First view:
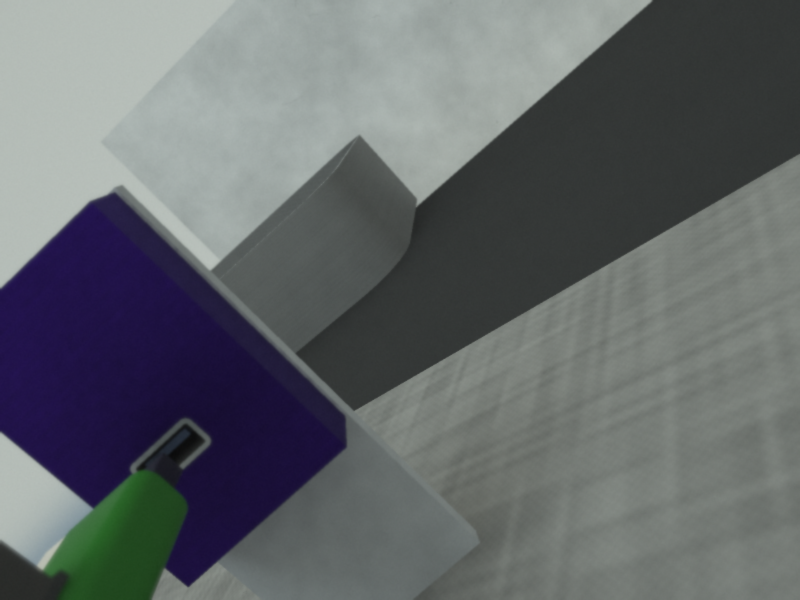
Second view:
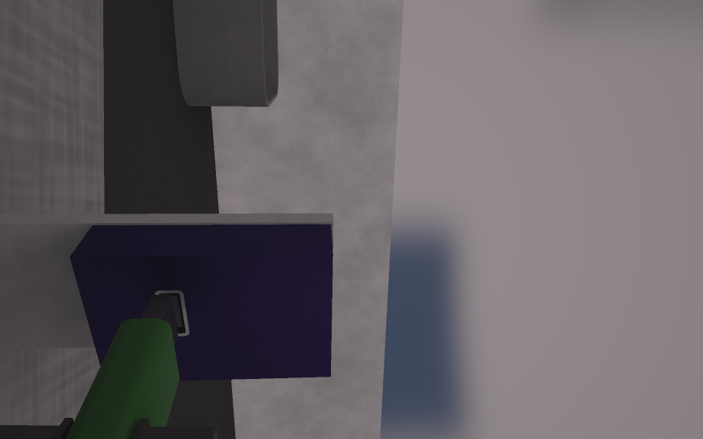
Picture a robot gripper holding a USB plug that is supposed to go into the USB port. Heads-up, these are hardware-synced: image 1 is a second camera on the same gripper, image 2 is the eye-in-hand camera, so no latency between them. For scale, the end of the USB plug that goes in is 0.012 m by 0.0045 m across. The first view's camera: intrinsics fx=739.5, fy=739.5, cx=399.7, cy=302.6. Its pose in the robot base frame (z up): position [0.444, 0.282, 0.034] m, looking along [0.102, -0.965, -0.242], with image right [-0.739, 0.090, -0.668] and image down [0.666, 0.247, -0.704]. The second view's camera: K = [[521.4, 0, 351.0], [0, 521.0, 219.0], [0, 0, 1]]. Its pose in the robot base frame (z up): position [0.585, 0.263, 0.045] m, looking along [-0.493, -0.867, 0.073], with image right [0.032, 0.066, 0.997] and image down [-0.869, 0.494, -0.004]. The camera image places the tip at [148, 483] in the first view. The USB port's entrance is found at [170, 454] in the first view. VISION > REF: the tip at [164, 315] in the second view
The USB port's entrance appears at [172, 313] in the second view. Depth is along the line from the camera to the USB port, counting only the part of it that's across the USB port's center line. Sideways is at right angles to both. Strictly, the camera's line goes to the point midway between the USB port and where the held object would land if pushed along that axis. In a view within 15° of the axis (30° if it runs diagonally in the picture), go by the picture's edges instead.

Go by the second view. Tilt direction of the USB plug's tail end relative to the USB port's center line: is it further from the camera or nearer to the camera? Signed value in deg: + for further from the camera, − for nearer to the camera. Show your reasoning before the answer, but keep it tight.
If it were straight, the USB plug would be seen about 42° from end-on
It's seen about 41° from end-on
Its tail end leans 42 - 41 = 1° nearer to the camera, so its tip points further from the camera
So: -1
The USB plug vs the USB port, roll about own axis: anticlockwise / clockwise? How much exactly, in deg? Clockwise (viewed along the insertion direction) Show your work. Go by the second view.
Across its tip, its midline runs from [154, 315] to [175, 315]
Matched to the USB port, that would run from [154, 315] to [175, 315]
So it's rolled about 0°
So: 0 deg
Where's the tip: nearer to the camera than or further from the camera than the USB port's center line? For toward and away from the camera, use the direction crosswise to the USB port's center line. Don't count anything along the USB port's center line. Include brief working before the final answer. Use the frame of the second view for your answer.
The second view: tip at [164, 315], USB port at [172, 313]
The first view: tip at [148, 483], USB port at [170, 454]
Let g be the gap along the axis, d the offset away from the second view's camera, and s the offset to the right in the second view
s ≈ -1.5 mm
In the second view it looks 0.8 mm out along the axis: 0.67 g + 0.75 d + 0.01 s = 0.8
In the first view it looks 5.4 mm out along the axis: 0.47 g - 0.64 d - 0.61 s = 5.4
Solving: g = 5.0 mm, d = -3.4 mm
So: Nearer
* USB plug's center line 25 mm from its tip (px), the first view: [98, 576]
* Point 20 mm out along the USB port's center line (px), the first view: [141, 516]
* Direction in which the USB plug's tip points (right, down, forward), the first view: [-0.06, -0.26, 0.96]
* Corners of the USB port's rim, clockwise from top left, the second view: [158, 293], [179, 293], [186, 333], [166, 333]
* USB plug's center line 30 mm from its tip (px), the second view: [124, 423]
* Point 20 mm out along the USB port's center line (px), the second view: [150, 377]
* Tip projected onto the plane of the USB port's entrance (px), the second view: [170, 301]
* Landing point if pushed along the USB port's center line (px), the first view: [155, 469]
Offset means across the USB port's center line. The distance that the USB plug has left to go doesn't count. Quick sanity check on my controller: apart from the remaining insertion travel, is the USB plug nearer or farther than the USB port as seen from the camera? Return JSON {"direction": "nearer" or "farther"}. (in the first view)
{"direction": "farther"}
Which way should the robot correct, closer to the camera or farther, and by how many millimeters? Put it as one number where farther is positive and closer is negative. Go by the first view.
-3.5 mm
